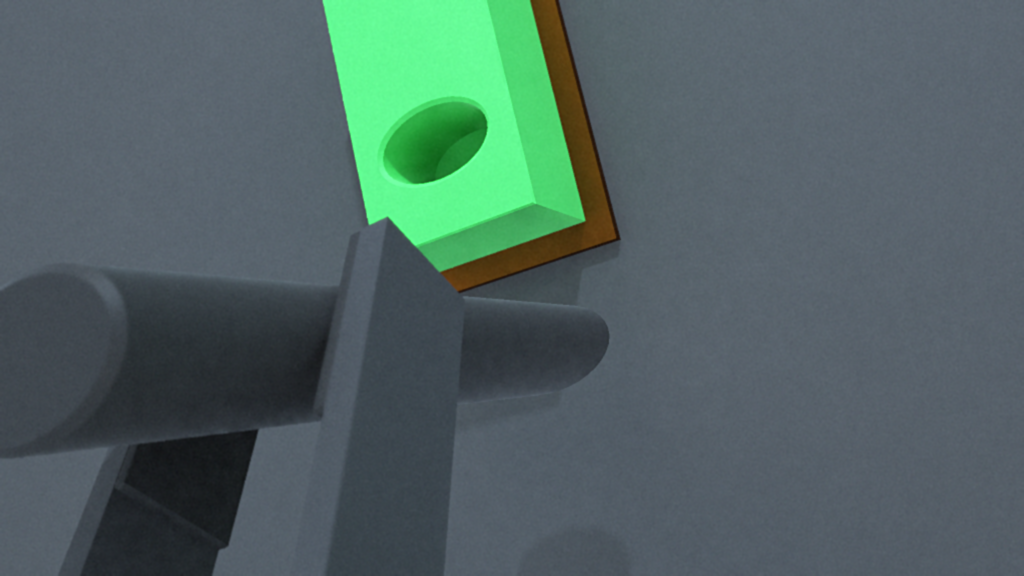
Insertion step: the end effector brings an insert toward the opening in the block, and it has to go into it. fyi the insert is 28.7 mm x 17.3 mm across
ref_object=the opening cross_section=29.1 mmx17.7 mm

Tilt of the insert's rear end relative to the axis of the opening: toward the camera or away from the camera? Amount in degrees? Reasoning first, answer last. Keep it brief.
If it were straight, the insert would be seen about 24° from end-on
It's seen about 26° from end-on
Its rear end leans 26 - 24 = 2° away from the camera, so its tip points toward the camera
Answer: 2 degrees away
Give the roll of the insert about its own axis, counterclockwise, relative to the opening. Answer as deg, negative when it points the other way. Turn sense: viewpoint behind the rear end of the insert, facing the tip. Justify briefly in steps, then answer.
Across its tip, its midline runs from (539, 316) to (560, 385)
Matched to the opening, that would run from (541, 315) to (558, 386)
So it's rolled about 4° counterclockwise
Answer: 4
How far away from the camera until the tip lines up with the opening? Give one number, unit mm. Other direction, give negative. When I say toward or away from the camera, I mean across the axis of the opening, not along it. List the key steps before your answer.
Tip at (549, 350), opening at (431, 142)
Gap along the axis ≈ 1.9 mm
Pushed straight in, it lands at (553, 350)
Its miss has a component of 165.9 px toward the camera
Scale that way ≈ 3.95 px/mm
Offset = 165.9 / 3.95 = 42.0 mm
Answer: 42.0
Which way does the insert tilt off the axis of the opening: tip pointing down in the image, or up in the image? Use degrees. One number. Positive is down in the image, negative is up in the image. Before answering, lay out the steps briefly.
Tip at (549, 350)
50 mm back along its center line: (415, 353)
If it were straight, that would be at (420, 349)
The difference has a component of 5.7 px down in the image
At about 6.19 px/mm, that's 5.7 / 6.19 = 0.9 mm
Its rear end leans asin(0.9 / 50) = 1° that way, so its tip points up in the image
Answer: -1
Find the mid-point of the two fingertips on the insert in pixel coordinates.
(308, 312)
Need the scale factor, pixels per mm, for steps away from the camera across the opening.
3.6
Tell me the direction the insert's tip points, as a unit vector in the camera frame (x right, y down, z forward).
[0.47, 0.05, 0.88]
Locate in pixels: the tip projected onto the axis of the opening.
(427, 140)
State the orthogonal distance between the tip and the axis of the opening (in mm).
57.1
